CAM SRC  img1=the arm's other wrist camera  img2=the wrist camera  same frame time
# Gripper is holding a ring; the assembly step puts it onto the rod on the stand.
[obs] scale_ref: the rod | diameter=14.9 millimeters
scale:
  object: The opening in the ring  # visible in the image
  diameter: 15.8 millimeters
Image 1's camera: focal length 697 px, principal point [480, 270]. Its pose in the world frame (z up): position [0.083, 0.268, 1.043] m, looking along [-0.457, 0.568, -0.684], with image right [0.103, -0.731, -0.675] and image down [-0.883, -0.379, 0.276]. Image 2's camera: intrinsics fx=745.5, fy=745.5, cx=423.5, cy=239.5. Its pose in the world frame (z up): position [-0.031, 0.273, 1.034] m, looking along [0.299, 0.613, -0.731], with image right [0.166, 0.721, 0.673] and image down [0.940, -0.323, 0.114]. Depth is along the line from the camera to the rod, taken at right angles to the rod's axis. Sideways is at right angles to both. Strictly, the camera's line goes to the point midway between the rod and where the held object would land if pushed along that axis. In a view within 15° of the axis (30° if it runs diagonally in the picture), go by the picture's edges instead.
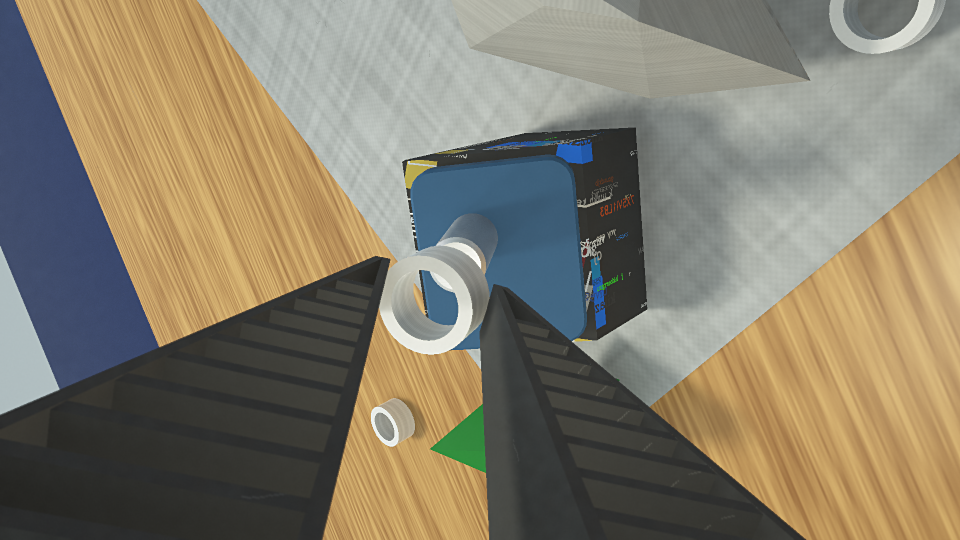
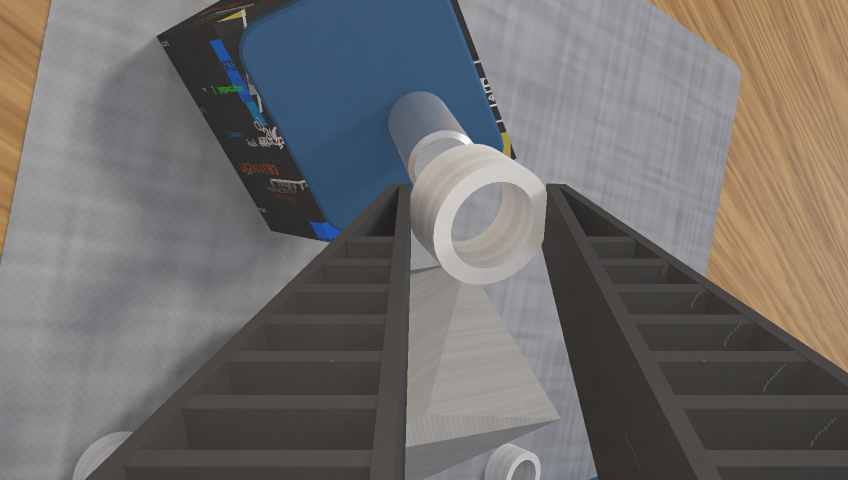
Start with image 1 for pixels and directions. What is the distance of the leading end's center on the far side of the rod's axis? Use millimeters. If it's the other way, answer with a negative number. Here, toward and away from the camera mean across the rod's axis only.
0.5

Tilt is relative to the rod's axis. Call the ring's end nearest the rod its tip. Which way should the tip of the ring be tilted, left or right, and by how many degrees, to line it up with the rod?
Left, 12 degrees

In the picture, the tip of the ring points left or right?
right
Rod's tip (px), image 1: [456, 266]
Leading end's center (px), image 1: [444, 292]
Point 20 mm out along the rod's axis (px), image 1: [442, 290]
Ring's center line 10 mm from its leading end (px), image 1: [427, 304]
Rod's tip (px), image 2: [445, 167]
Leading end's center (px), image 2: [464, 201]
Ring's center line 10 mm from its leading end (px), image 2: [489, 222]
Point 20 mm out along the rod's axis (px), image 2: [467, 206]
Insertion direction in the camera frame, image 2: [-0.18, -0.44, 0.88]
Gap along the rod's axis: 19.4 mm
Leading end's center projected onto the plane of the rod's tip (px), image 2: [442, 164]
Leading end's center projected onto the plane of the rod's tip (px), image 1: [457, 269]
